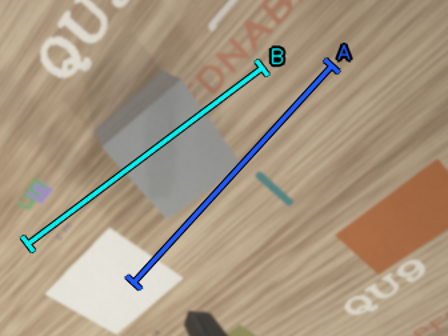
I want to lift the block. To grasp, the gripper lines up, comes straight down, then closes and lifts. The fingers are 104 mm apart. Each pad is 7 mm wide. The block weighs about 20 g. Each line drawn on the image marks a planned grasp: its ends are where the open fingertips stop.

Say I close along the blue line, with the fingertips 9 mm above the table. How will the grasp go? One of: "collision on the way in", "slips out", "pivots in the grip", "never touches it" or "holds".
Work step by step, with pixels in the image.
Open fingertips: [133, 282] and [331, 66]
Way in: clear.
Between the pads: nothing. They close 3 mm to the side of it.
Answer: never touches it
